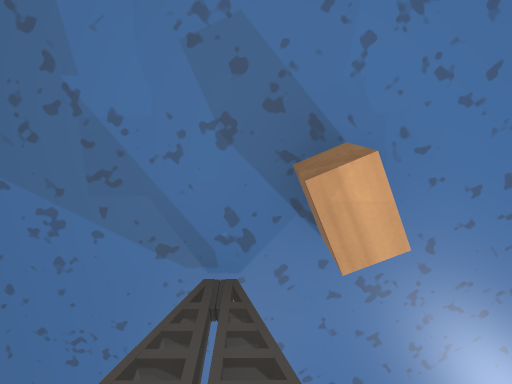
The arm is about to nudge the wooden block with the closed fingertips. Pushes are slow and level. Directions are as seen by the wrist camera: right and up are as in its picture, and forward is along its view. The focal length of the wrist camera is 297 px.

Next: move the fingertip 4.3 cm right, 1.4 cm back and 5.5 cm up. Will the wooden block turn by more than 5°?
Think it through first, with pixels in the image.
The push goes from [220, 285] to [340, 140].
In the image, it goes mostly up.
The center of mass is at [344, 202]. Projected to the push's height, it's at [338, 196].
The push's line passes left of the center of mass.
Pushing up, left of the center of mass, turns it clockwise.
Answer: Yes.

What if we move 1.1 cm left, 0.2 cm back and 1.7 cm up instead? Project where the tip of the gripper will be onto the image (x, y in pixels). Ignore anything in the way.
[192, 242]
